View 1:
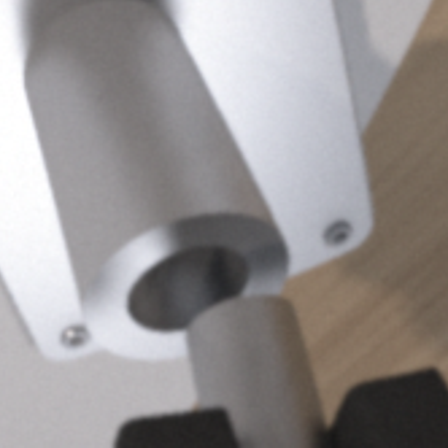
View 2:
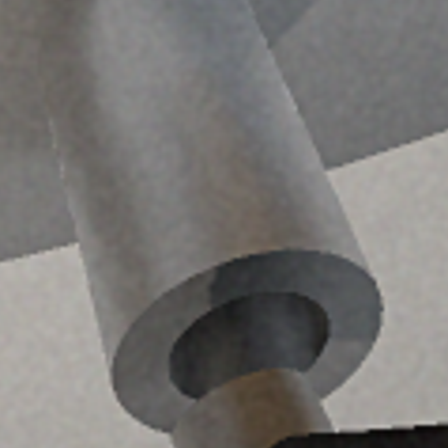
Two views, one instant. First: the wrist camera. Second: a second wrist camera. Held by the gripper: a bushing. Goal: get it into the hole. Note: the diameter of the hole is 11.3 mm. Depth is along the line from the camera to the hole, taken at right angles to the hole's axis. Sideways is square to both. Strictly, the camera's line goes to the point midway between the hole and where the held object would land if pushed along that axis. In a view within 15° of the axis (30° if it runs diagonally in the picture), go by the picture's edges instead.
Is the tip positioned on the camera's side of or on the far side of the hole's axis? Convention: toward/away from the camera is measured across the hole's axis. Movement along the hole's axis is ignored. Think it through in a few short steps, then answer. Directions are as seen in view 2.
View 2: tip at (242, 415), hole at (249, 349)
View 1: tip at (240, 326), hole at (188, 290)
Let g be the gap along the axis, d the offset away from view 2's camera, and s the offset to the right in view 2
s ≈ -1.7 mm
In view 2 it looks 3.9 mm out along the axis: 0.78 g + 0.63 d + 0.01 s = 3.9
In view 1 it looks 3.0 mm across the axis (right is positive): -1.0 d + 0.08 s = 3.0
Solving: g = 7.6 mm, d = -3.1 mm
Answer: camera's side
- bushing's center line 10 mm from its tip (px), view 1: (264, 428)
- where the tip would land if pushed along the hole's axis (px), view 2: (215, 331)
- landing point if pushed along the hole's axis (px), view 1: (215, 264)

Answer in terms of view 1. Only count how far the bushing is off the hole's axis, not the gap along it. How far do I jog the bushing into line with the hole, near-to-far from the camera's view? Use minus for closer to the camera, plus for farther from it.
+1.9 mm

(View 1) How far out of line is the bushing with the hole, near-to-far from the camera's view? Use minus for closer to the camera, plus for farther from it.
-1.9 mm

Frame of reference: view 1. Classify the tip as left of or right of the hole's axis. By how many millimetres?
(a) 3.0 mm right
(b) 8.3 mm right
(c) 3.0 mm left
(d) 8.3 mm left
a

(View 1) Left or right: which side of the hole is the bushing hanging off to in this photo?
right
